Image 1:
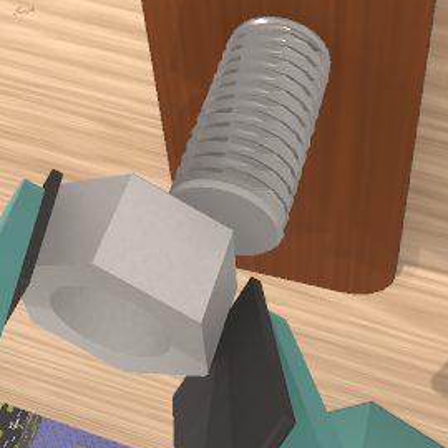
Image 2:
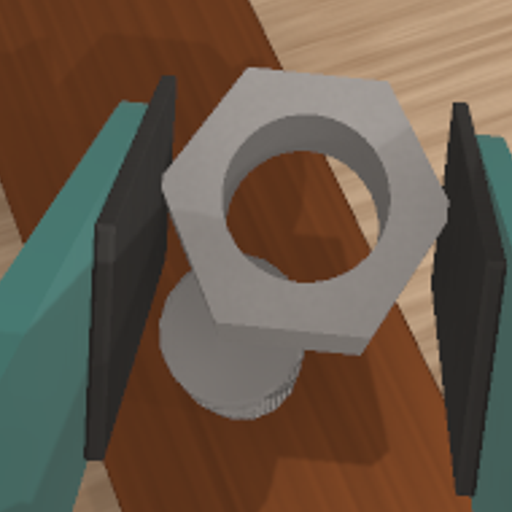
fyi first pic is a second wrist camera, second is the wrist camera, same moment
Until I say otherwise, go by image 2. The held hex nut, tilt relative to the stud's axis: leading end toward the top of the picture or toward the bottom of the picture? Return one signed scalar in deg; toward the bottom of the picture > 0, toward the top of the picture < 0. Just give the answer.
2

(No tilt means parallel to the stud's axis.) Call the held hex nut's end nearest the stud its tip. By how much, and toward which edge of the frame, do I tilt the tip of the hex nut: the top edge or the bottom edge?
2° toward the top edge

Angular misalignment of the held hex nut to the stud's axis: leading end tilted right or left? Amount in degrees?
left, 1 degree

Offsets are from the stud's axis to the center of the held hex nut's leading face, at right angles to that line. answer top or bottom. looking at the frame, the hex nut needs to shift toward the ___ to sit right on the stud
bottom

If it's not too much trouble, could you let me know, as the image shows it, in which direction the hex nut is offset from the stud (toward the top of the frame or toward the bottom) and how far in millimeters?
Toward the top of the frame, 10.6 mm

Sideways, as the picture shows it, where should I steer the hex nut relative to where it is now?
Further left
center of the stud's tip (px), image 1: [222, 222]
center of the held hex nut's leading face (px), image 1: [146, 235]
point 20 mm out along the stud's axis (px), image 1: [175, 363]
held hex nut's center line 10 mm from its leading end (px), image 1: [119, 298]
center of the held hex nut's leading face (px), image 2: [302, 225]
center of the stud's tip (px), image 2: [233, 327]
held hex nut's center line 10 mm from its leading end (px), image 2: [305, 204]
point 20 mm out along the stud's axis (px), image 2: [225, 302]
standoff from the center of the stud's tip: 0.6 mm
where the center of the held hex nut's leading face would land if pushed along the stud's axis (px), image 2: [302, 226]
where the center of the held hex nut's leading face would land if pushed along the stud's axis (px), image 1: [147, 232]

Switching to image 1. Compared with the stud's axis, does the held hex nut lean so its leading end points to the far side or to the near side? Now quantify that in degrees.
near side, 1 degree
